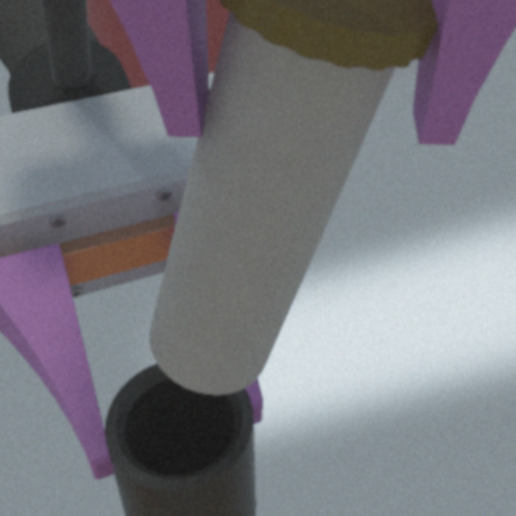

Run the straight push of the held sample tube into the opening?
No. Tilt the held sample tube's back end 15° to the left and 3° away from the viewer, pivoting on its tip. Move the held sample tube 8.8 mm to the left and 3.5 mm away from the viewer. Then slide it straight in.
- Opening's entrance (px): x=179, y=418
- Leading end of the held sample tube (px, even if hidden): x=208, y=343
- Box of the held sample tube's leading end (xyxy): [154, 300, 261, 391]
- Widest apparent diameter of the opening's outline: 112 px
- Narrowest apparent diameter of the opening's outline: 96 px
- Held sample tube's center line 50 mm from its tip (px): x=267, y=172
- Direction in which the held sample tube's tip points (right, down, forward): [-0.25, 0.75, 0.61]
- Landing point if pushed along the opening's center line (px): x=216, y=425
